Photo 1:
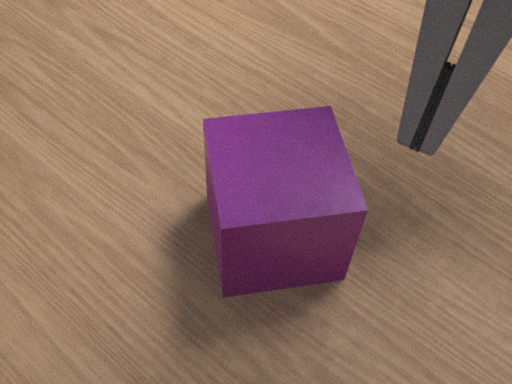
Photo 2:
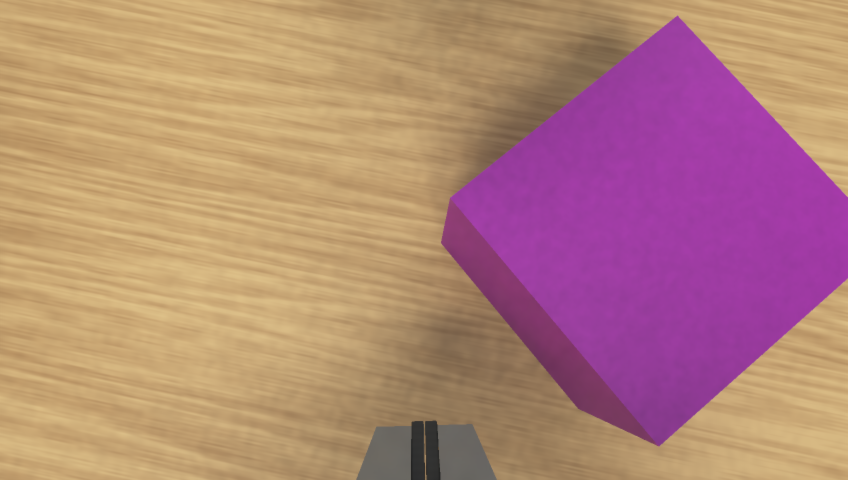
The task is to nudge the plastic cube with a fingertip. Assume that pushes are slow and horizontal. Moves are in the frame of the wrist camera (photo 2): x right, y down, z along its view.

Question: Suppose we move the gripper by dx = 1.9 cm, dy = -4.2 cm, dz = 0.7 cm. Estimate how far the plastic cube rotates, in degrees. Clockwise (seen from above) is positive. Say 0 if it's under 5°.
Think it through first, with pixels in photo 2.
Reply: The push goes from (425, 459) to (531, 210).
In photo 2, it goes mostly up.
The center of mass is at (620, 242). Projected to the push's height, it's at (656, 225).
The push's line passes left of the center of mass.
Pushing up, left of the center of mass, turns it clockwise.
Answer: 27

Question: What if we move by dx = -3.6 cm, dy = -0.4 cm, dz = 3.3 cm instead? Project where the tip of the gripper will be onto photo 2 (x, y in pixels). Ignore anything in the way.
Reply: (261, 391)

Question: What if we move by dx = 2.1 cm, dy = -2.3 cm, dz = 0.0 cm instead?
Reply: (551, 326)
